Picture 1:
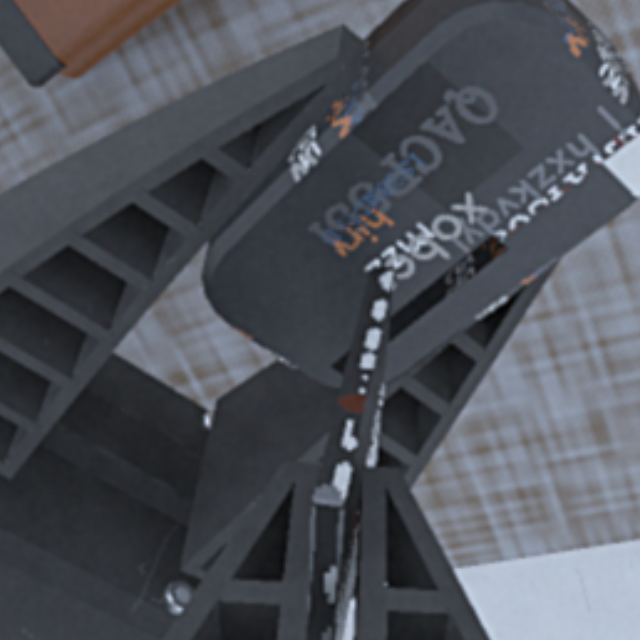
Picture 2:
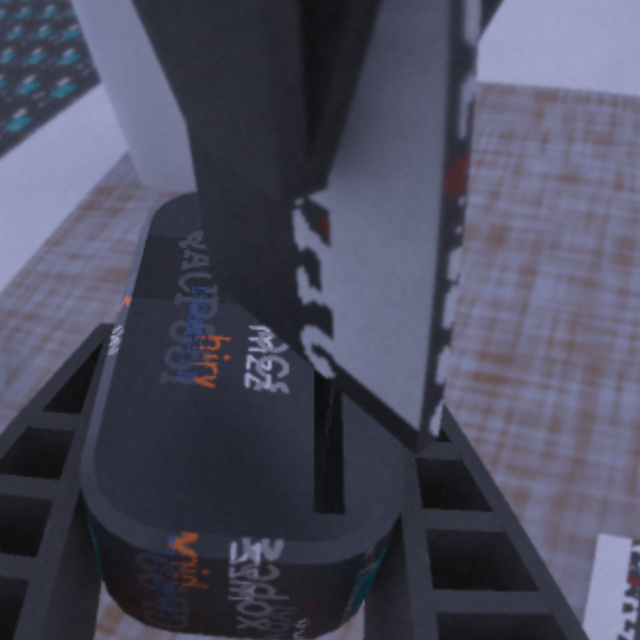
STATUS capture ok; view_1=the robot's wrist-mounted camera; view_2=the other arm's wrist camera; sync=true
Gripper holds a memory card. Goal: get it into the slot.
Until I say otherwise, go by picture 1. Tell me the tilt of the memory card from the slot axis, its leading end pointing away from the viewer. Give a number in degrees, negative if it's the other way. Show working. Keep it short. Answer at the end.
If it were straight, the memory card would be seen about 41° from end-on
It's seen about 36° from end-on
Its tail end leans 41 - 36 = 5° toward the viewer, so its leading end points away from the viewer
Answer: 5

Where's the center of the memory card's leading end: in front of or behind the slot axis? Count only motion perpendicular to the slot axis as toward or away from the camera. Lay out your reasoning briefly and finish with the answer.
Picture 1: leading end at (374, 370), slot at (415, 309)
Picture 2: leading end at (313, 353), slot at (328, 395)
Let g be the gap along the axis, d the offset away from picture 1's camera, and s the offset to the right in picture 1
s ≈ -4.1 mm
In picture 1 it looks 5.9 mm out along the axis: 0.61 g + 0.79 d + 0.03 s = 5.9
In picture 2 it looks 2.9 mm out along the axis: 0.67 g - 0.45 d + 0.59 s = 2.9
Solving: g = 8.6 mm, d = 1.0 mm
Answer: Behind

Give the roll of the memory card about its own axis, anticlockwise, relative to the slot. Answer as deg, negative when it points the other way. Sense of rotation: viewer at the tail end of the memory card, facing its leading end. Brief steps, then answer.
Across its leading end, its midline runs from (363, 368) to (385, 371)
Matched to the slot, that would run from (366, 363) to (382, 376)
So it's rolled about 40° anticlockwise
Answer: 40

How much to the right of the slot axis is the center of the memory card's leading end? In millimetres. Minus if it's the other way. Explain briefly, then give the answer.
Leading end at (374, 370), slot at (415, 309)
Gap along the axis ≈ 8.6 mm
Pushed straight in, it lands at (375, 317)
Its miss has a component of 39.5 px to the left
Scale that way ≈ 9.57 px/mm
Offset = 39.5 / 9.57 = 4.1 mm
Answer: -4.1

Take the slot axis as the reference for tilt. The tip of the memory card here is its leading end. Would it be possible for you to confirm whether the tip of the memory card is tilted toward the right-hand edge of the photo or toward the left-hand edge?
It is tilted toward the right-hand edge.

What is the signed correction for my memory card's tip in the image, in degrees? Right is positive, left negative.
-6°
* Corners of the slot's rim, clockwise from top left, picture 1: (329, 366), (492, 234), (509, 248), (345, 377)
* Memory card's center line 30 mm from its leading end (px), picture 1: (326, 597)
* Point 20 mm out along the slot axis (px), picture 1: (418, 445)
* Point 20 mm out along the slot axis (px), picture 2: (362, 203)
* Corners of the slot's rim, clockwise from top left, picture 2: (313, 301), (338, 303), (344, 515), (313, 513)
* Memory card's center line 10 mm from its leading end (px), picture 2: (307, 247)
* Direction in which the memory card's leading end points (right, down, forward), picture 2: [0.12, 0.68, 0.72]
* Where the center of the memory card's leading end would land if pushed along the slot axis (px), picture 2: (301, 425)

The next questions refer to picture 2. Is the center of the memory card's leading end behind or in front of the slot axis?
In front

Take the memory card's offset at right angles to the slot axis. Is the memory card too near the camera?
Yes
